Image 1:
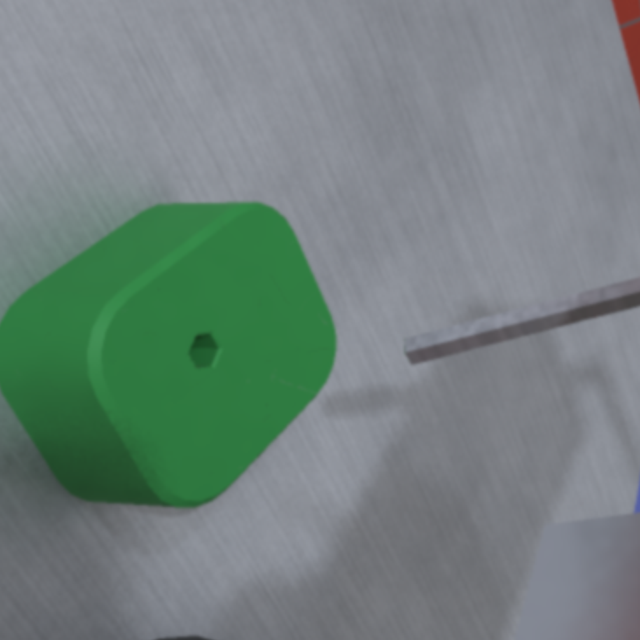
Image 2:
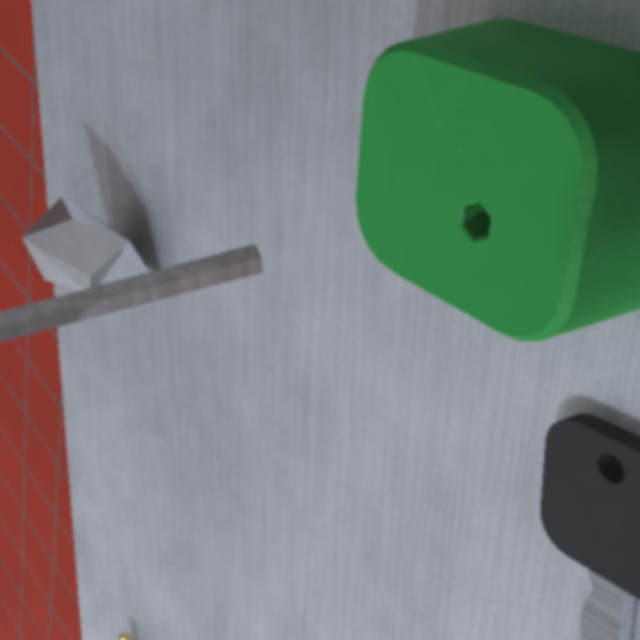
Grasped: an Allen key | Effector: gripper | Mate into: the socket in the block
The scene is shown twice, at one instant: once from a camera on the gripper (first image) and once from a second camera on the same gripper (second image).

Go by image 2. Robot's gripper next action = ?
Swing the Allen key's back end 17° closer to the camera, pivoting on its leading end. Move the Allen key 2.9 mm down in the image and 1.6 mm closer to the camera. Then slide it straight in.
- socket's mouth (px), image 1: (205, 350)
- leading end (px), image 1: (410, 351)
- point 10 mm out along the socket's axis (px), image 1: (270, 352)
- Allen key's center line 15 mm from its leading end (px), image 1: (521, 322)
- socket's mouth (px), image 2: (474, 221)
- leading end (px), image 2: (257, 258)
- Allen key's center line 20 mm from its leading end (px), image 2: (90, 302)
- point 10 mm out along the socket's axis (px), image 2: (404, 241)
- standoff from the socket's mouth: 28.2 mm
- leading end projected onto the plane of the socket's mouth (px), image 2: (458, 201)
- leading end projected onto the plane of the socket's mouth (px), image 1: (225, 347)
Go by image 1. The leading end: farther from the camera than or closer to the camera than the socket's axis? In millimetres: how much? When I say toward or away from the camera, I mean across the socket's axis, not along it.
3.2 mm farther
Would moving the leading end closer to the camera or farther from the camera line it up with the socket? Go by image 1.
closer
